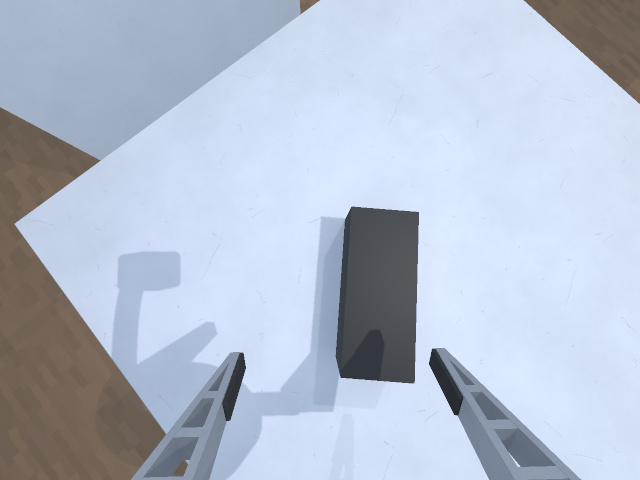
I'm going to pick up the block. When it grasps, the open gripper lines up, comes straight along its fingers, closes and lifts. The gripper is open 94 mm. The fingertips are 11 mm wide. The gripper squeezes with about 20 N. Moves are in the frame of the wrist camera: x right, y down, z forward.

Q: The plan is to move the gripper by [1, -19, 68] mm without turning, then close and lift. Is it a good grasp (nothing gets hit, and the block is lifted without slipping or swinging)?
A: No.

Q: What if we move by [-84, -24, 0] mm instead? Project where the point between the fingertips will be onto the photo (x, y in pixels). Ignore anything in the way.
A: [172, 311]

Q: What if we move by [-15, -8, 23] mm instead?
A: [310, 327]
